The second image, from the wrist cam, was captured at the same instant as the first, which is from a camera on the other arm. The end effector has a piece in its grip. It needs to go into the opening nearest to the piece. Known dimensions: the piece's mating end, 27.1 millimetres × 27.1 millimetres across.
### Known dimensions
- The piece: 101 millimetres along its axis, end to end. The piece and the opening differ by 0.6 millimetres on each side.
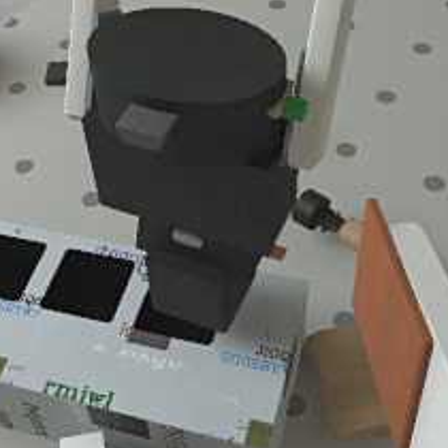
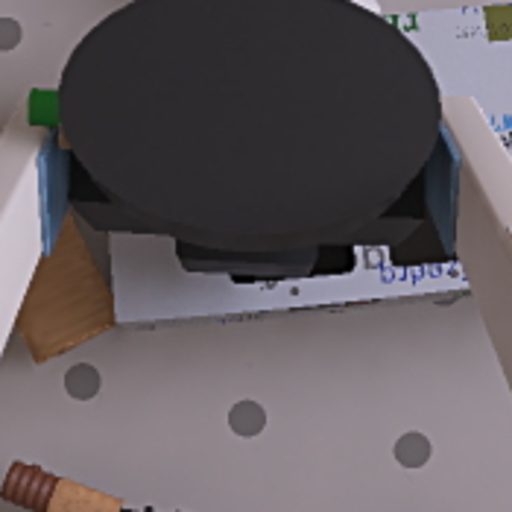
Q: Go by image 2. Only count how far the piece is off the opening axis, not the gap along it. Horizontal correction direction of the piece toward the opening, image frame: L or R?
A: R

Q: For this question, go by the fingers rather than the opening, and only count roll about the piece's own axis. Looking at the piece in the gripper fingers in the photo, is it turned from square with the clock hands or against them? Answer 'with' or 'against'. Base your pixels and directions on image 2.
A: with

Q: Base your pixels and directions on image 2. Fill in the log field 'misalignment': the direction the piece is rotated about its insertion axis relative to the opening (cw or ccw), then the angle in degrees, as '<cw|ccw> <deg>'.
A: cw 8

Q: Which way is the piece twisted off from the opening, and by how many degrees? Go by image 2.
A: Clockwise, 8°
